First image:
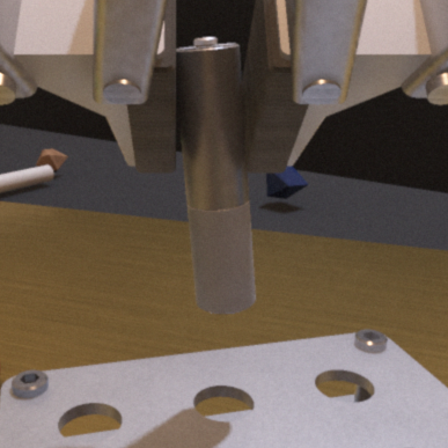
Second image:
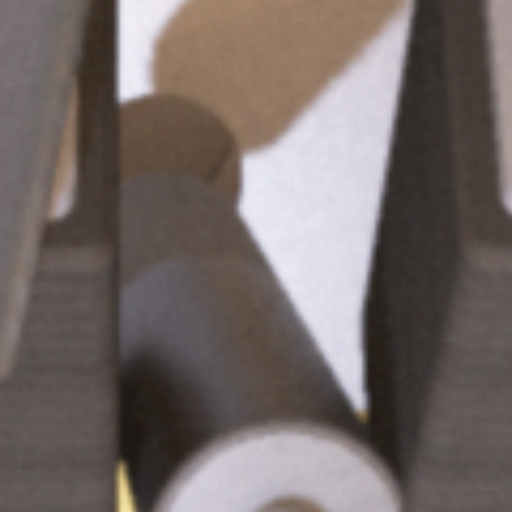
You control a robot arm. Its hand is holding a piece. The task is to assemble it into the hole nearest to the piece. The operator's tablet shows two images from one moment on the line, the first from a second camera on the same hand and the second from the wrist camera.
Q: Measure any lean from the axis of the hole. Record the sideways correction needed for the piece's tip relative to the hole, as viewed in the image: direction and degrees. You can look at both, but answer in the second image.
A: Right, 5°
